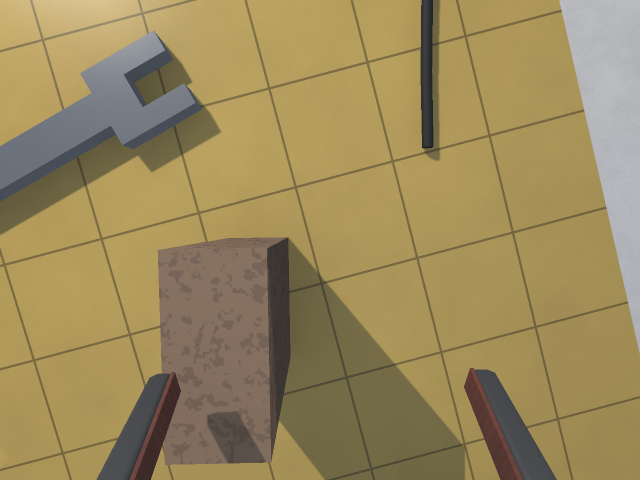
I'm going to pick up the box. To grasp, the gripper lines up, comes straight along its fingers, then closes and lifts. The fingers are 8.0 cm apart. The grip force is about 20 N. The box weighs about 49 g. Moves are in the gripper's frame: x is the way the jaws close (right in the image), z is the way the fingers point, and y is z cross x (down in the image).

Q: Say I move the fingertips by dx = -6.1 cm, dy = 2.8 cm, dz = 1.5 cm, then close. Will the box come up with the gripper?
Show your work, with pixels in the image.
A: Open fingertips: (33, 397) and (262, 394)
Their height above the table: 7.3 cm
Way in: a finger hits the box at (256, 462).
Answer: No.
